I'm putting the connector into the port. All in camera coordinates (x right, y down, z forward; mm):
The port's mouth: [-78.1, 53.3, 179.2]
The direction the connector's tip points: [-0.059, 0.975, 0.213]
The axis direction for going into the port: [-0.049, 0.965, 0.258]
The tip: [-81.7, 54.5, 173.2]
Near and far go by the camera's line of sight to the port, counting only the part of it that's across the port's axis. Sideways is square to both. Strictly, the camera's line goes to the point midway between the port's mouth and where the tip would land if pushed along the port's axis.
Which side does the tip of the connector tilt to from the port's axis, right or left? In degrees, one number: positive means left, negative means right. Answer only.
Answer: 2

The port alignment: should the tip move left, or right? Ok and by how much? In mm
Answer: Right, 6 mm

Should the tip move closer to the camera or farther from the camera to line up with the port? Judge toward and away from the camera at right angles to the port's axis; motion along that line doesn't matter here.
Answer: Farther

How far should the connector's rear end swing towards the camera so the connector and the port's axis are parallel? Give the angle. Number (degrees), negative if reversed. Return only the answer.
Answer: 2
